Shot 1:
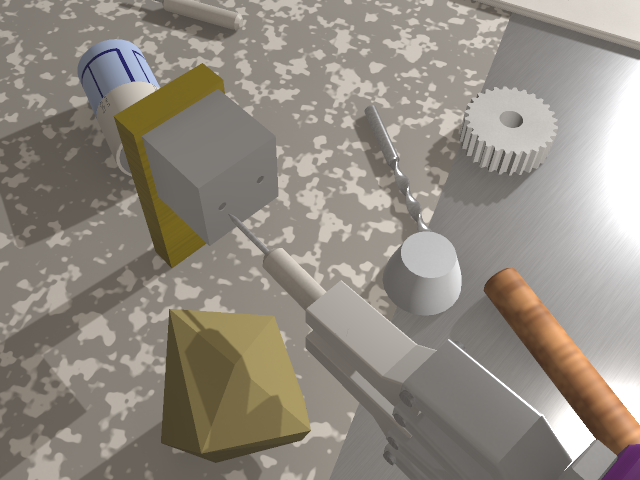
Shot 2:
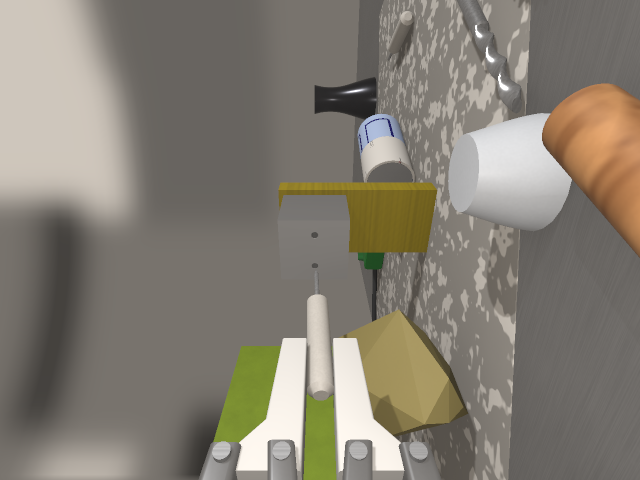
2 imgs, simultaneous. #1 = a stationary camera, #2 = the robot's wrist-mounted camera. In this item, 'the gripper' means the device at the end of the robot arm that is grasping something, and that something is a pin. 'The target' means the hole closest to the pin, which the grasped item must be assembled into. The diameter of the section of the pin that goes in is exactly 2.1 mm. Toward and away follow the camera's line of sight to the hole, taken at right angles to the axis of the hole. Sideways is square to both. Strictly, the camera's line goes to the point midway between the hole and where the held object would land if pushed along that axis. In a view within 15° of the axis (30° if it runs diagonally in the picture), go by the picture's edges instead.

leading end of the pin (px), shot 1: [228, 213]
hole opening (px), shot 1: [222, 206]
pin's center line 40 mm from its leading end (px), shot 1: [305, 290]
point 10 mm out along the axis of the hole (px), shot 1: [241, 224]
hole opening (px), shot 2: [314, 266]
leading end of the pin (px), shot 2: [316, 270]
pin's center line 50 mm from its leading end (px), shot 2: [319, 350]
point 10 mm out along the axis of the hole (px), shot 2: [314, 278]
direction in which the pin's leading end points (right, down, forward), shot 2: [-0.03, -0.51, 0.86]
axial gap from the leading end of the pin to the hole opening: 3.2 mm
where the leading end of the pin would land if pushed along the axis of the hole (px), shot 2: [316, 266]
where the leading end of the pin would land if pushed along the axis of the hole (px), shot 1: [222, 208]

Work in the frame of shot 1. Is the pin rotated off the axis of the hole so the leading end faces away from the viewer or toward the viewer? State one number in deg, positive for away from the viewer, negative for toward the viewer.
-1

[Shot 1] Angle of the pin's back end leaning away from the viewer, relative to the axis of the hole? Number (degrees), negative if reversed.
+1

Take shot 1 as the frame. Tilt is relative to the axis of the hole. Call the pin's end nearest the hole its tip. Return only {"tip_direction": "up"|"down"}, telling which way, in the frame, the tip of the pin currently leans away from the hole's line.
{"tip_direction": "up"}

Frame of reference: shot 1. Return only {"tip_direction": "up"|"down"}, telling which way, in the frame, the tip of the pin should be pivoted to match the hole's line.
{"tip_direction": "down"}

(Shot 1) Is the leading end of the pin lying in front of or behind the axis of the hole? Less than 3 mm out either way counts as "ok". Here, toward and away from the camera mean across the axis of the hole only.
ok
